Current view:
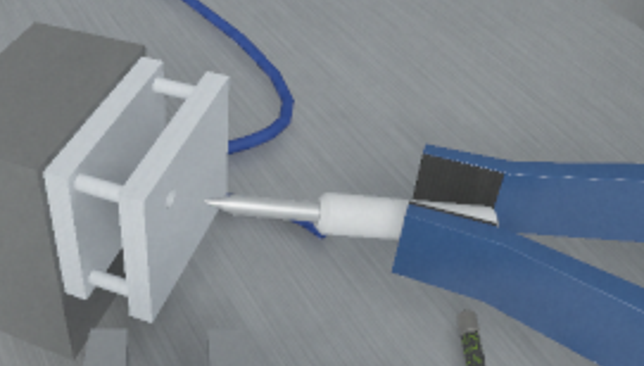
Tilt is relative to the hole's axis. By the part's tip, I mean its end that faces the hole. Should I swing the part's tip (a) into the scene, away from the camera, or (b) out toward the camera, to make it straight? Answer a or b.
a

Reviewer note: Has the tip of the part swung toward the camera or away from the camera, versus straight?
The tip has swung 26° toward the camera.

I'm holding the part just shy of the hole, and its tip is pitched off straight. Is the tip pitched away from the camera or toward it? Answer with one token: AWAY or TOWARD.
TOWARD

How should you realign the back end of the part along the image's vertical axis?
Tilt it down

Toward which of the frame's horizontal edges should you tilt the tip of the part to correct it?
Toward the top edge

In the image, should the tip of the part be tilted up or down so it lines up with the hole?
up

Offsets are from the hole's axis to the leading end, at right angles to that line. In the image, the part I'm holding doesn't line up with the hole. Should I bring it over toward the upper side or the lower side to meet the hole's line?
lower

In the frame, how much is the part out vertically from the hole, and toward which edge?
2.0 mm, toward the top edge

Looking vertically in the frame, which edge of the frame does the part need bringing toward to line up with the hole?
The bottom edge
